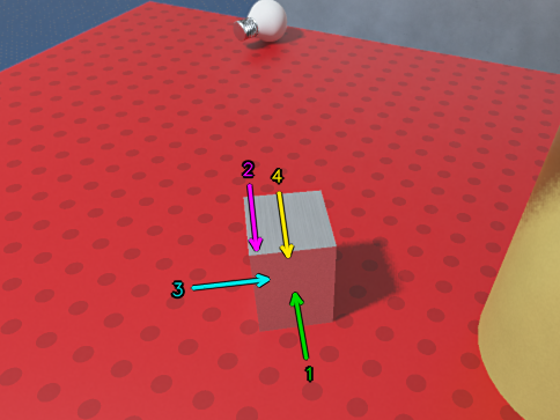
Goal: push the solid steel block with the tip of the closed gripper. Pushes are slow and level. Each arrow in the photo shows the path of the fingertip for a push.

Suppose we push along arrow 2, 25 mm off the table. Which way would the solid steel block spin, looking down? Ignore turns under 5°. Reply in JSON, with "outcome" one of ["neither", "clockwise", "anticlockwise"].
{"outcome": "anticlockwise"}
